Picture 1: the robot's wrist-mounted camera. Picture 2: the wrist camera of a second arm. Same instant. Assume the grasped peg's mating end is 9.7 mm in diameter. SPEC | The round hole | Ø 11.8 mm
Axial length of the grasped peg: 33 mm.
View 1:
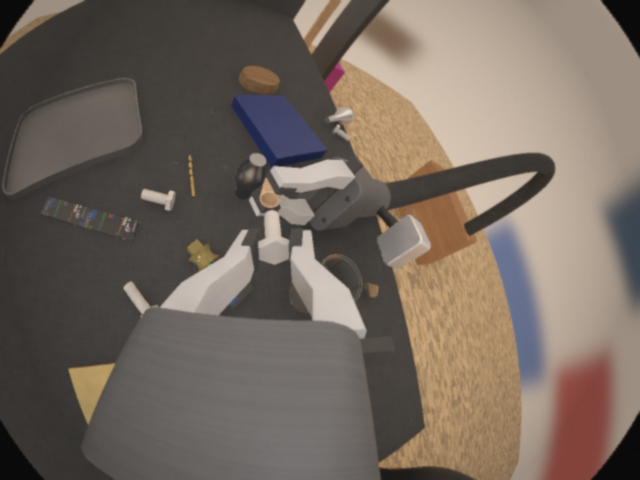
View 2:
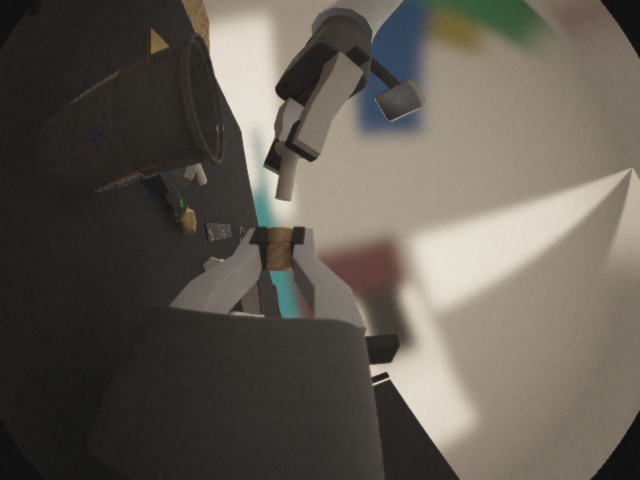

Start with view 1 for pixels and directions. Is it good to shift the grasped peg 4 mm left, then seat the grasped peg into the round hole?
Not yet. Swing the grasped peg's tail end 10° left and 5° away from the camera, pivoting on its tip. Then make that move, and push it straight in.
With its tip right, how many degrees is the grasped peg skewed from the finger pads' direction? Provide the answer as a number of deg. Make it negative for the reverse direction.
-11
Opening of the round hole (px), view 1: (269, 200)
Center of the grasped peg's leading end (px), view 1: (271, 216)
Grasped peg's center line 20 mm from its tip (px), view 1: (273, 237)
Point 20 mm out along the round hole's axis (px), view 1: (265, 218)
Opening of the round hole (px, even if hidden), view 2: (280, 228)
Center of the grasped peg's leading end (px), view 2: (283, 199)
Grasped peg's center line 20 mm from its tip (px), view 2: (288, 166)
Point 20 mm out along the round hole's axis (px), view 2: (281, 195)
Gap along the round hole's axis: 16 mm
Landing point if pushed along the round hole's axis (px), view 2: (282, 227)
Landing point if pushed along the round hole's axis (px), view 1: (274, 201)
